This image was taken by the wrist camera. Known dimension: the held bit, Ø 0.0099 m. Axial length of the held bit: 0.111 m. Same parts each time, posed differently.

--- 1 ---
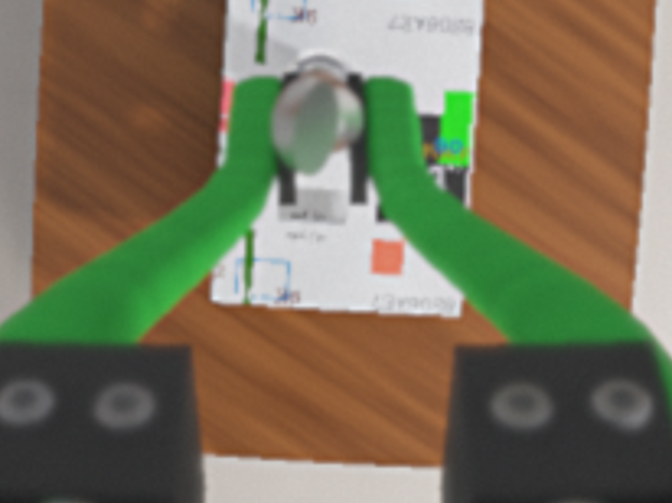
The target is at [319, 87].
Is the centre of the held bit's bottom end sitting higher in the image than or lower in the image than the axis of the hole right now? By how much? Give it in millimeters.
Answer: 0.0 mm
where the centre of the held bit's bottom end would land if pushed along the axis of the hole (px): [319, 87]

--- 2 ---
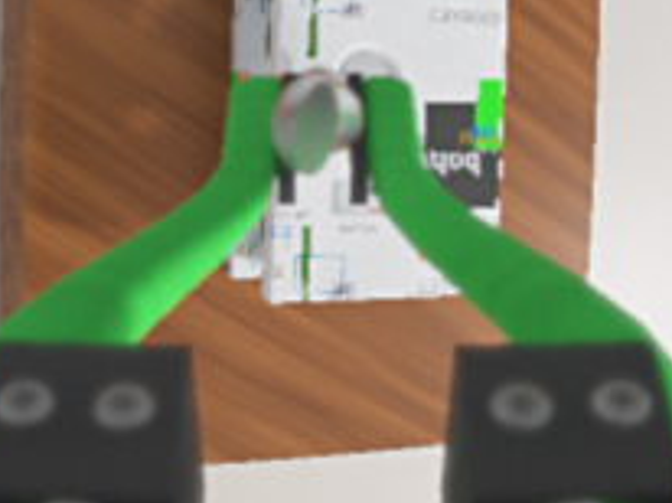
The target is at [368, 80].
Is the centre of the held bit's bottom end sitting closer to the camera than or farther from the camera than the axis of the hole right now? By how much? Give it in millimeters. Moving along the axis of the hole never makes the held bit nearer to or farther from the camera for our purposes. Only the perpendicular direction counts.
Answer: closer, 11.8 mm
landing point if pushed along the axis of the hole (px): [312, 87]

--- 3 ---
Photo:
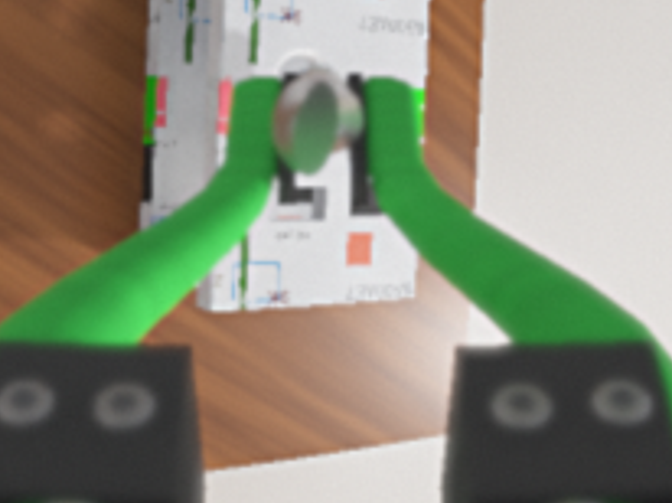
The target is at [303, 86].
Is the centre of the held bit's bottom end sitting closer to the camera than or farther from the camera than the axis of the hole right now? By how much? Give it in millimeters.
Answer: closer, 1.6 mm
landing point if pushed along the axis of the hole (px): [297, 87]

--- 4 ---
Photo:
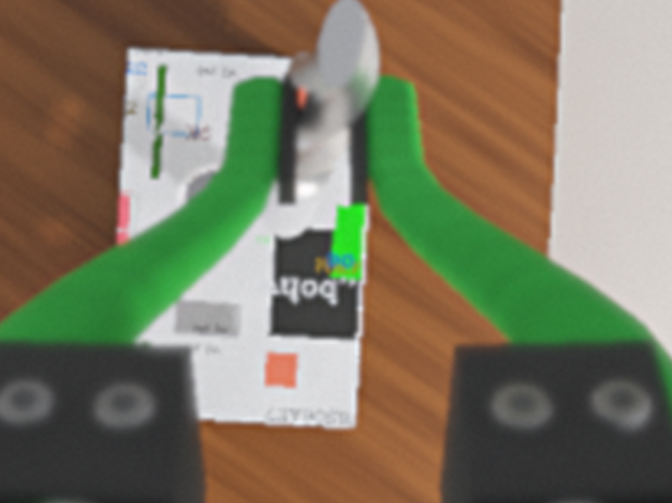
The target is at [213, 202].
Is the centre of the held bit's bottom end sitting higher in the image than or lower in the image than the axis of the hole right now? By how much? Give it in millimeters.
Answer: lower, 1.3 mm
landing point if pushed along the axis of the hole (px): [285, 209]
